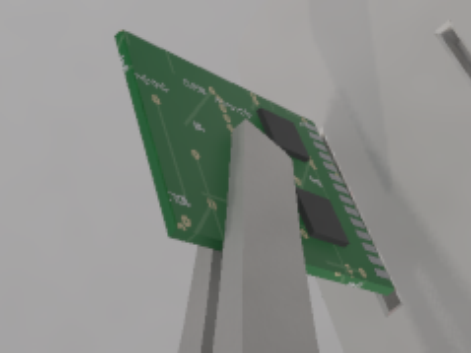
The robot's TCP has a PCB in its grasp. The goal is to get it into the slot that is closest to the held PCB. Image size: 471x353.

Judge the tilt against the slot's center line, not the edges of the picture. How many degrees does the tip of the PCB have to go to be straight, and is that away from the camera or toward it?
2°, toward the camera

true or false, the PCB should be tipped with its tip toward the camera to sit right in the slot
true

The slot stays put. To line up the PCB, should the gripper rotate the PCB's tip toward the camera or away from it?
Rotate the tip 2° toward the camera.

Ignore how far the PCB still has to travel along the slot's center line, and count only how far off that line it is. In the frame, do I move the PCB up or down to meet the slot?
down

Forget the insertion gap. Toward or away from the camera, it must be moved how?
Away from the camera

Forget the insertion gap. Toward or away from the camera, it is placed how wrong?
Too much toward the camera

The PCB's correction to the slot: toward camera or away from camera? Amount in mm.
Away from camera, 1 mm.
